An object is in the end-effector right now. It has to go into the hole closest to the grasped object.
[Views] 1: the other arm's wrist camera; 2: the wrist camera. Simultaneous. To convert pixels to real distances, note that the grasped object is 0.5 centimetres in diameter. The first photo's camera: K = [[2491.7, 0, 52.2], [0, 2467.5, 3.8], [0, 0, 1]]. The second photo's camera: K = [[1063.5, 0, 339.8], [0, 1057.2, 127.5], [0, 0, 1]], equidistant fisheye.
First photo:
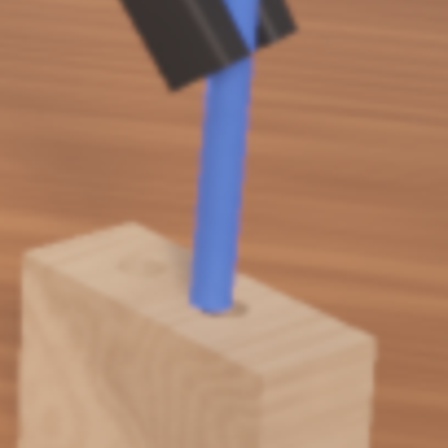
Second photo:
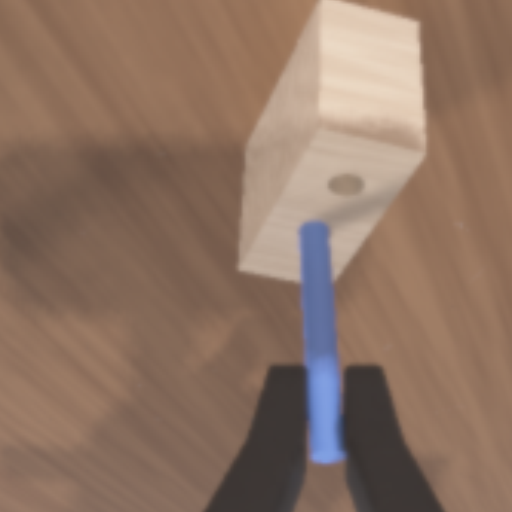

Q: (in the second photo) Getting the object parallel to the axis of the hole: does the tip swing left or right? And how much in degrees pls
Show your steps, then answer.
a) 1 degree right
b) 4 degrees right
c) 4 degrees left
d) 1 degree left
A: Tip at (313, 229)
30 mm back along its center line: (324, 394)
If it were straight, that would be at (311, 395)
The difference has a component of 13.1 px right
At about 6.72 px/mm, that's 13.1 / 6.72 = 1.9 mm
Its tail end leans asin(1.9 / 30) = 4° that way, so its tip points left
Answer: b

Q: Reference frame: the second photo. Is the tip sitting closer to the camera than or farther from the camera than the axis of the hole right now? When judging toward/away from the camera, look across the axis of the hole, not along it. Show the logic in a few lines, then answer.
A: The second photo: tip at (313, 229), hole at (315, 233)
The first photo: tip at (210, 303), hole at (223, 308)
Let g be the gap along the axis, d the offset away from the second photo's camera, and s the offset to the right in the second photo
s ≈ -0.2 mm
In the second photo it looks -0.6 mm out along the axis: 0.83 g + 0.55 d = -0.6
In the first photo it looks -1.5 mm across the axis (right is positive): 0.88 d + 0.47 s = -1.5
Solving: g = 0.3 mm, d = -1.6 mm
Answer: closer
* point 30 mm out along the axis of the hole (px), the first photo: (235, 61)
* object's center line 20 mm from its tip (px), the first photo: (224, 137)
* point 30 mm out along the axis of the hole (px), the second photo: (312, 397)
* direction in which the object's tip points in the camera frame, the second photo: [-0.06, -0.77, 0.63]
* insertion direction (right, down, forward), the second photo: [0.00, -0.78, 0.63]
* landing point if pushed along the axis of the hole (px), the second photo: (313, 227)
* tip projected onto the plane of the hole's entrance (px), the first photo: (210, 305)

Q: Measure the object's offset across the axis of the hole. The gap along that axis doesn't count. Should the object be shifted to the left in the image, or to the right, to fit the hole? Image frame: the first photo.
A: It should be shifted to the right.
